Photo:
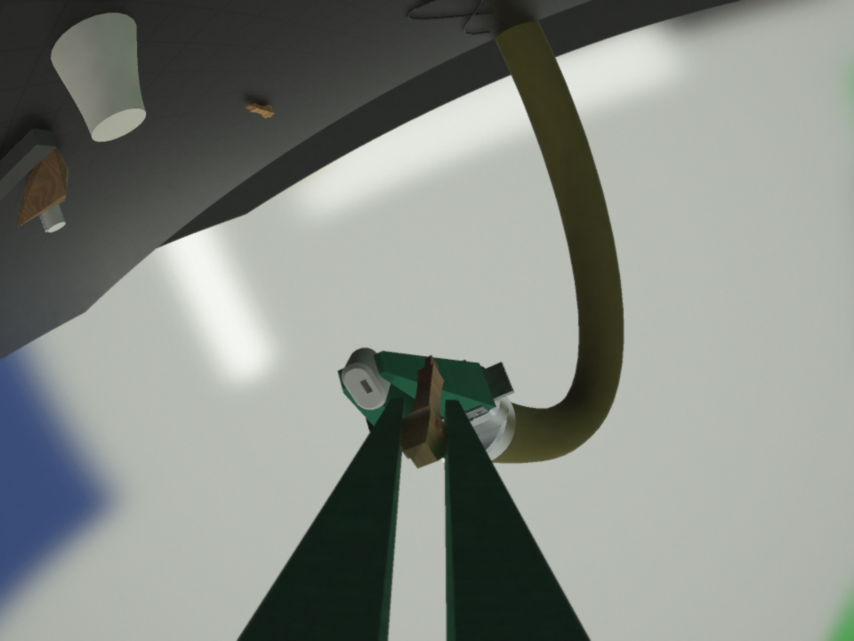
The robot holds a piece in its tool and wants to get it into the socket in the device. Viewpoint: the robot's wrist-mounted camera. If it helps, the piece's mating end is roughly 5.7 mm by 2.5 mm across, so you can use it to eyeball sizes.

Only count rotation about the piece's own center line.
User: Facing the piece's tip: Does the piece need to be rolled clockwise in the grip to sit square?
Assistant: no

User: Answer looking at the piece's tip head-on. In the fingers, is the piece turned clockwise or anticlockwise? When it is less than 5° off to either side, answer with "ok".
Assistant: clockwise

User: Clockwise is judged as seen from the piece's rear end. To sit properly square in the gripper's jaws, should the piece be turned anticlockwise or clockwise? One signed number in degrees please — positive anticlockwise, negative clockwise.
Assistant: -30.1

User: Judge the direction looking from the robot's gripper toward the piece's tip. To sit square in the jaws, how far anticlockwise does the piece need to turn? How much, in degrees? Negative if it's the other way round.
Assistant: -30.1
